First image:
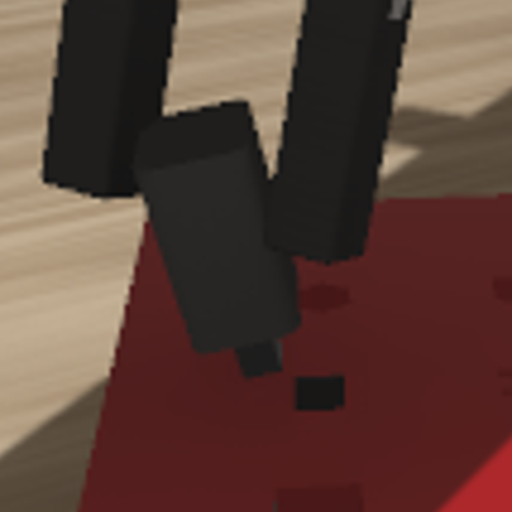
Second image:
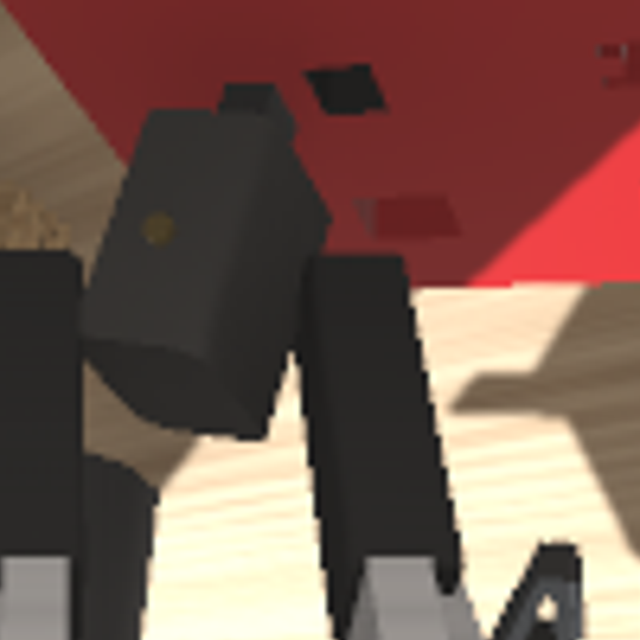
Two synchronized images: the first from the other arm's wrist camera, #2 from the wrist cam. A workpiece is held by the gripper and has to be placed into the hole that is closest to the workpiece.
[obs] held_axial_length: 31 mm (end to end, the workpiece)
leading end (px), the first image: [263, 363]
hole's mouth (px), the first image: [320, 392]
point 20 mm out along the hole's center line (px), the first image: [305, 248]
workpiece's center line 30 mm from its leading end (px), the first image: [194, 139]
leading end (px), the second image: [262, 103]
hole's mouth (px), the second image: [346, 91]
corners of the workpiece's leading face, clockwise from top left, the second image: [226, 80], [275, 82], [298, 124], [251, 122]
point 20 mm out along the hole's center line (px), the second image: [329, 278]
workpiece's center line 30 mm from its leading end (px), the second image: [171, 385]
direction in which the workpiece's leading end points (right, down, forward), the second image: [0.32, -0.89, 0.34]
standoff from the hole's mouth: 2.7 mm
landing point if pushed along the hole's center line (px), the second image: [265, 78]
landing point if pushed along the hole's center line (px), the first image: [265, 382]
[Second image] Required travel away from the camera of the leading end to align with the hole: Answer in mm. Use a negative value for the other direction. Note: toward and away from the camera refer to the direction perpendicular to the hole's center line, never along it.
1.1
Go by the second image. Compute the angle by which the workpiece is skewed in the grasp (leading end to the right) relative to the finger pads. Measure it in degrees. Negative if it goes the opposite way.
18
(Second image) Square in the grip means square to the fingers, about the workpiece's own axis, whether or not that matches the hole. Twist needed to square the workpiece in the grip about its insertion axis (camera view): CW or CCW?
CW
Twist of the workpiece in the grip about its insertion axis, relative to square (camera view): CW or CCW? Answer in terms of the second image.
CCW
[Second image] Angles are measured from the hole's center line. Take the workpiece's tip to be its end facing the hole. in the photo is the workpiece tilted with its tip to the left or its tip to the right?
right
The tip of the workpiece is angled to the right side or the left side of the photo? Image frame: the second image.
It is angled to the right side.
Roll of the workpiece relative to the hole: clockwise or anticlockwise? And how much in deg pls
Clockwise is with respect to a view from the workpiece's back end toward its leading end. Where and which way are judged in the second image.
Hard to tell from this view: probably between 24° clockwise and 10° anticlockwise. I'd look again from closer, or from another side.
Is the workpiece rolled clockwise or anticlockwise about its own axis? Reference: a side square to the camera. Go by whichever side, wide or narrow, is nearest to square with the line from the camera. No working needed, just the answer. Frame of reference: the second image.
anticlockwise
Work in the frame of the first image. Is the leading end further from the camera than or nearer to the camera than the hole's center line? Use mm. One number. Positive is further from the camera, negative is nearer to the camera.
4.0
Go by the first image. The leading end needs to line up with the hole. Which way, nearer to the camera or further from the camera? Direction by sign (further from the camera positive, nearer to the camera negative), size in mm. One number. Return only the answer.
-4.0
